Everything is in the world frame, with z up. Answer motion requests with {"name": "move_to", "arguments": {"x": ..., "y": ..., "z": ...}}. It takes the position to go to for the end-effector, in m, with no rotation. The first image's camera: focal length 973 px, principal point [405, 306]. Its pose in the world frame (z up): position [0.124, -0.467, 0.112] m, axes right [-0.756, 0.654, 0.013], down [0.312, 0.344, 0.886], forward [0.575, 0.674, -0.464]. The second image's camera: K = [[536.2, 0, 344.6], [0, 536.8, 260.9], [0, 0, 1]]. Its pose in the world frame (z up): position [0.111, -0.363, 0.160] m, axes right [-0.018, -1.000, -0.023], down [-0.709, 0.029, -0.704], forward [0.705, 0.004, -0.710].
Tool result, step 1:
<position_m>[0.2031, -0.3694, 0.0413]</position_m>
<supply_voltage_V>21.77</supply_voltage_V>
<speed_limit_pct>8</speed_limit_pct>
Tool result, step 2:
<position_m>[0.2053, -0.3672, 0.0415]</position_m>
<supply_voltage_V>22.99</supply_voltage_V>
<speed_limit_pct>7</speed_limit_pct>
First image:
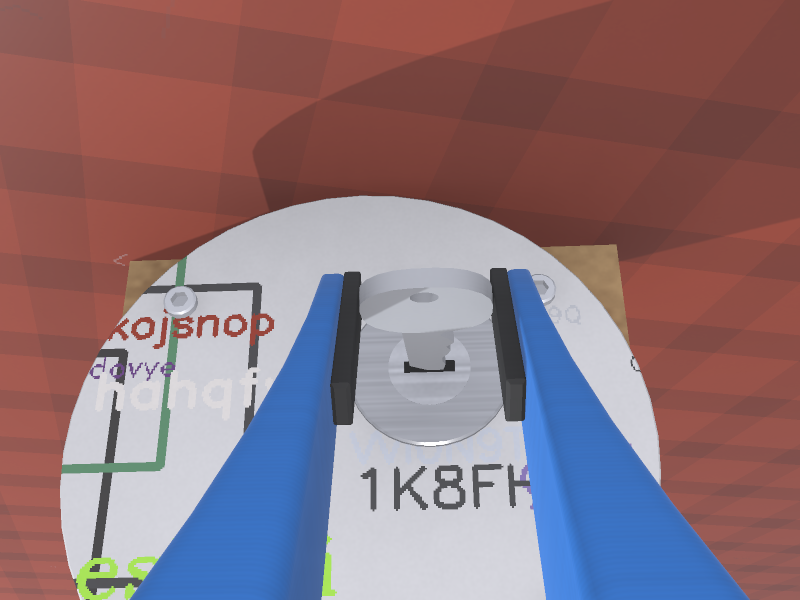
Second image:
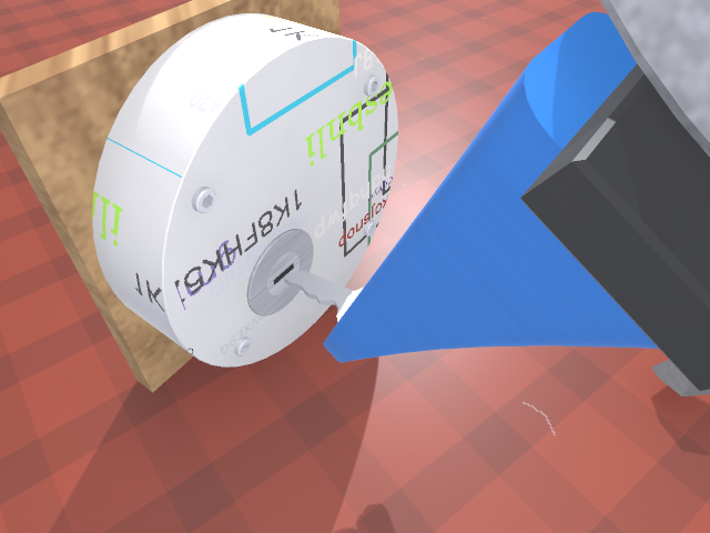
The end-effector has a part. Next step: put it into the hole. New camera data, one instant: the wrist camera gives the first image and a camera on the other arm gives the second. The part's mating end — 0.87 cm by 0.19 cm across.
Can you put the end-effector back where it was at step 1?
{"name": "move_to", "arguments": {"x": 0.2031, "y": -0.3694, "z": 0.0413}}

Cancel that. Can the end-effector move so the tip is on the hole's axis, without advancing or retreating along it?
{"name": "move_to", "arguments": {"x": 0.2062, "y": -0.3679, "z": 0.0406}}

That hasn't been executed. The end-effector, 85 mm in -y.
{"name": "move_to", "arguments": {"x": 0.2053, "y": -0.4522, "z": 0.0415}}

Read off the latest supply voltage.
22.99 V
